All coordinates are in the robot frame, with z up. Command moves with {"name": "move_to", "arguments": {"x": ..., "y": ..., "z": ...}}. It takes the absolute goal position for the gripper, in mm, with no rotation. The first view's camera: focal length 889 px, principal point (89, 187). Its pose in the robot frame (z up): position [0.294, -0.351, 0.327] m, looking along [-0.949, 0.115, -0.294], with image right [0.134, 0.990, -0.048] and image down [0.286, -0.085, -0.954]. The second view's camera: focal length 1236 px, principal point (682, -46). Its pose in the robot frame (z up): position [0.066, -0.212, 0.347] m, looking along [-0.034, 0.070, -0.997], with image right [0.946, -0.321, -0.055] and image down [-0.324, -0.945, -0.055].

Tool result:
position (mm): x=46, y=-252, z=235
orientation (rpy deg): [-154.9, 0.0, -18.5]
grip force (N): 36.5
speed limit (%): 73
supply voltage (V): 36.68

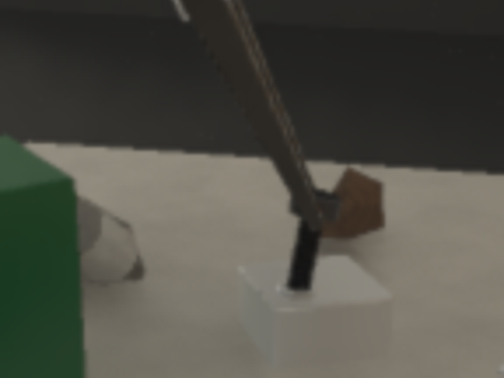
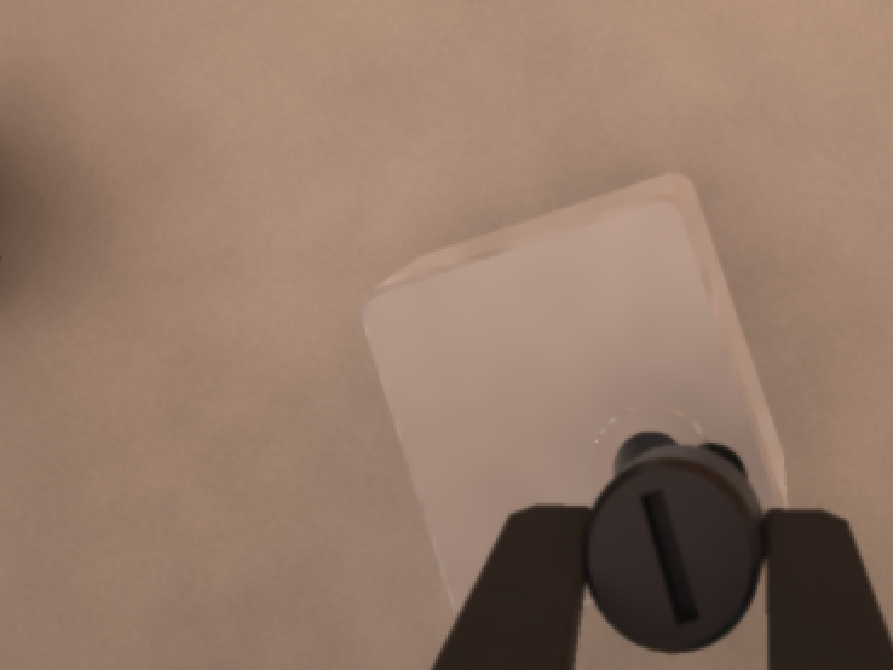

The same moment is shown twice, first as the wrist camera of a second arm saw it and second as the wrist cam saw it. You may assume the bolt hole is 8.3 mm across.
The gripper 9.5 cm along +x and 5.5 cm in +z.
{"name": "move_to", "arguments": {"x": 141, "y": -252, "z": 290}}

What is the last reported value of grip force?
36.5 N
